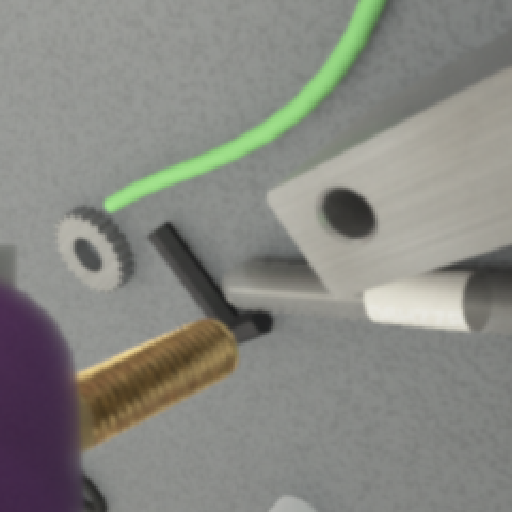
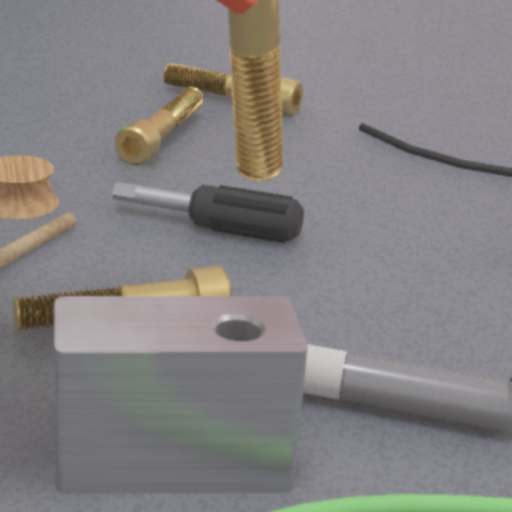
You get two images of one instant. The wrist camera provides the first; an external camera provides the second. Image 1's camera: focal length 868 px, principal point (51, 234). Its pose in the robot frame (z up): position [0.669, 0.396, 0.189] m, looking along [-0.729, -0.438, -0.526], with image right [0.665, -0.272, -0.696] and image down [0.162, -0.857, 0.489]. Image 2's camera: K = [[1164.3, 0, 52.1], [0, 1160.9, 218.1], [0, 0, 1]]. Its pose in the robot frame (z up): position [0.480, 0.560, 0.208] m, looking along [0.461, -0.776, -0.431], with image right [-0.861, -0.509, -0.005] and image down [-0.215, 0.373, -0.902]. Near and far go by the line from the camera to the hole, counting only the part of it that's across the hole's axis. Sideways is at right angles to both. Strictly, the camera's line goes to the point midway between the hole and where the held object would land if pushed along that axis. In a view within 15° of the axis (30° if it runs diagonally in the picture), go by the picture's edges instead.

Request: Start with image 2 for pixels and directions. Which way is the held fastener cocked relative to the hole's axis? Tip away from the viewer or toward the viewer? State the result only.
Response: Away
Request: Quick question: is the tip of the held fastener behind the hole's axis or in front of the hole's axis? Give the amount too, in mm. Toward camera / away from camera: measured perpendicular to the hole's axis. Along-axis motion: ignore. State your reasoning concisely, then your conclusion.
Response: Image 2: tip at (259, 167), hole at (238, 327)
Image 1: tip at (214, 347), hole at (345, 216)
Let g be the gap along the axis, d the offset away from image 2's camera, and s the offset to the right in image 2
s ≈ 2.3 mm
In image 2 it looks 40.9 mm out along the axis: 0.86 g + 0.51 d = 40.9
In image 1 it looks 1.4 mm across the axis (down is positive): 0.9 d - 0.43 s = 1.4
Solving: g = 46.0 mm, d = 2.7 mm
Final answer: 2.7 mm behind
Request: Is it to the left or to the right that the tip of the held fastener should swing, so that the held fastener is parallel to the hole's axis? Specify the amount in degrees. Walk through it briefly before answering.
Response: Tip at (259, 167)
30 mm back along its center line: (255, 68)
If it were straight, that would be at (268, 54)
The difference has a component of 11.5 px to the left
At about 4.22 px/mm, that's 11.5 / 4.22 = 2.7 mm
Its tail end leans asin(2.7 / 30) = 5° that way, so its tip points to the right
Final answer: 5° left
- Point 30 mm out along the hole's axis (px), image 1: (266, 289)
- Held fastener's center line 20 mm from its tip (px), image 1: (142, 382)
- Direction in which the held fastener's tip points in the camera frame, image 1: [0.75, -0.23, 0.62]
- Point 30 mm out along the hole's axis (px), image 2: (245, 227)
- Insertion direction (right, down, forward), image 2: [0.00, 0.90, 0.43]
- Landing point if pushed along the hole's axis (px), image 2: (247, 323)
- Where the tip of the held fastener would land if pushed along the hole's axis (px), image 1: (342, 228)
